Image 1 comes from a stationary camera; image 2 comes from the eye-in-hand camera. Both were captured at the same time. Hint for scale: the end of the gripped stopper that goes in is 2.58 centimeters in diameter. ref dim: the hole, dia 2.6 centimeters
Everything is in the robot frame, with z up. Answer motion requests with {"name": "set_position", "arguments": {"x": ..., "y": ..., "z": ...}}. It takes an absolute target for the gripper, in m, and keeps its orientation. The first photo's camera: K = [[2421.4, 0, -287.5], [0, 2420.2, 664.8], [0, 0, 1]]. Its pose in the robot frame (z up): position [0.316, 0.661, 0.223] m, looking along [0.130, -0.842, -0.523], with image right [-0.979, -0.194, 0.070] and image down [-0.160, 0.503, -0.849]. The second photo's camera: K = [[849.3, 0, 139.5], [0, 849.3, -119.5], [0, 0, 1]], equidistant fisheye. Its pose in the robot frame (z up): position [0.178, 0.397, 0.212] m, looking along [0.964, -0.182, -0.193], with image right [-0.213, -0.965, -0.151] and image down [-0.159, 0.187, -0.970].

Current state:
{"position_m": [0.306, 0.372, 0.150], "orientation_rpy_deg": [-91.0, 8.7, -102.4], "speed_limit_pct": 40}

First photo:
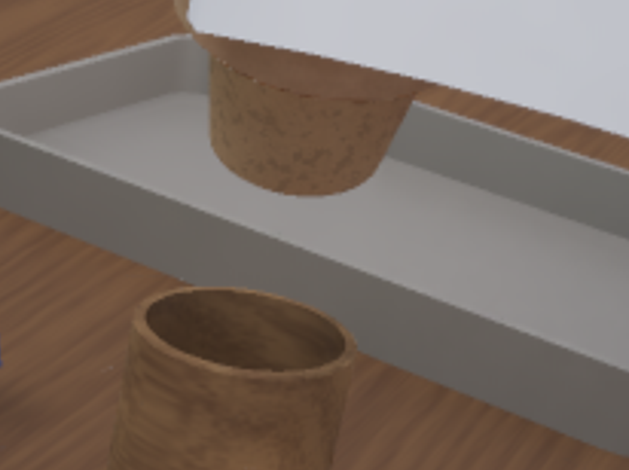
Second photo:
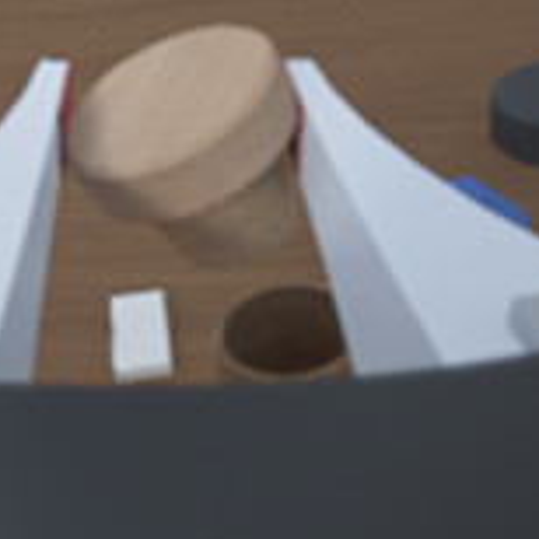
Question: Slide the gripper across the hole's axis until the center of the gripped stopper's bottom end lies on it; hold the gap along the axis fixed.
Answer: {"name": "set_position", "arguments": {"x": 0.307, "y": 0.365, "z": 0.150}}

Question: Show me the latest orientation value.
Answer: [-91.0, 8.7, -102.4]

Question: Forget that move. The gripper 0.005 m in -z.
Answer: {"name": "set_position", "arguments": {"x": 0.306, "y": 0.372, "z": 0.145}}
